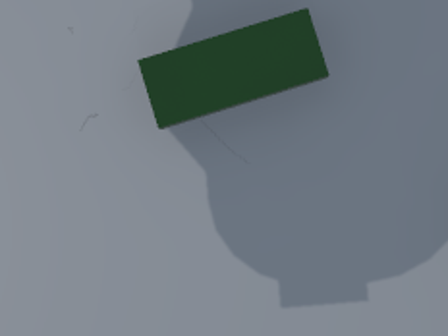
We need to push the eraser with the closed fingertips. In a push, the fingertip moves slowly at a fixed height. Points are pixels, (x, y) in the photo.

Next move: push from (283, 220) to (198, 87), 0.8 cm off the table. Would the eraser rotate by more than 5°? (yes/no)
yes

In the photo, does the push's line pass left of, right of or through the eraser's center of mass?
Left of it

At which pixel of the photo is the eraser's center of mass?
(233, 69)

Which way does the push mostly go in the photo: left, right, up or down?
up
